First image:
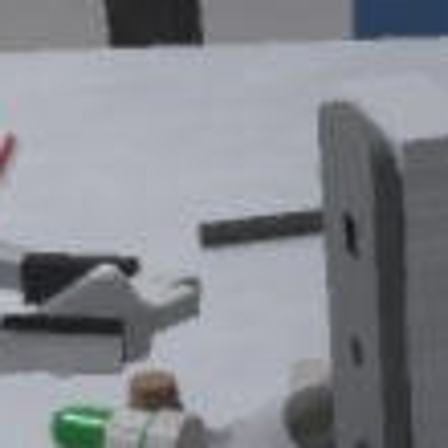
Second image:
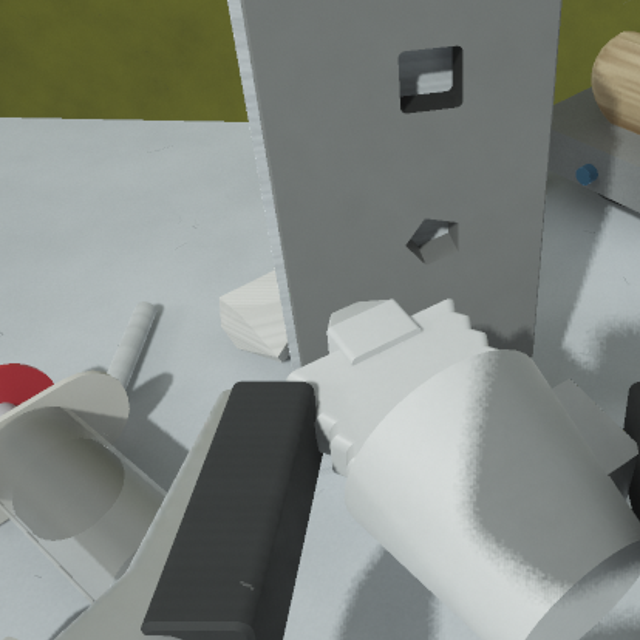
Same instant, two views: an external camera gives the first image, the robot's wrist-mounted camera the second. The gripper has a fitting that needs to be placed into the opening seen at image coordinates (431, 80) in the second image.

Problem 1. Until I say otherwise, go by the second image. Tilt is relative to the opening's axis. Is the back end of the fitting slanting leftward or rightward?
It slants rightward.
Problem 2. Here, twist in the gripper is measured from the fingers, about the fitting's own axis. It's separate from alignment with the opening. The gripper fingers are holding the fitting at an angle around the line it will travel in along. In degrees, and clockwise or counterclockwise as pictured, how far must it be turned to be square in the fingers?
4 degrees, counterclockwise
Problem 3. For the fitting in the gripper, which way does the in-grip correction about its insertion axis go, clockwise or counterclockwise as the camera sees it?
counterclockwise
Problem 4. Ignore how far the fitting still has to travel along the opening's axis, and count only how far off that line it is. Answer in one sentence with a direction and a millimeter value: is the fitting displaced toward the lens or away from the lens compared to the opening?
It is displaced 8 mm away from the lens.
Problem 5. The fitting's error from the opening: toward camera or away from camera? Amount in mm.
Away from camera, 8 mm.
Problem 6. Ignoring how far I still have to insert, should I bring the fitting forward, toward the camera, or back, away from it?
I should bring it forward.
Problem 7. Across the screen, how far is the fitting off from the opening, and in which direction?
25 mm to the left
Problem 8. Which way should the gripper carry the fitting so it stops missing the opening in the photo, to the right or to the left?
It should carry it to the right.
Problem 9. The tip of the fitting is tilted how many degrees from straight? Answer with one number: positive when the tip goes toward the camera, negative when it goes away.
+12°
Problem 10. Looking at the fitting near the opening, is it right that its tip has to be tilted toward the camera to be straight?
No
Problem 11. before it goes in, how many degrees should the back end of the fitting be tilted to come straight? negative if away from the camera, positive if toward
+12°
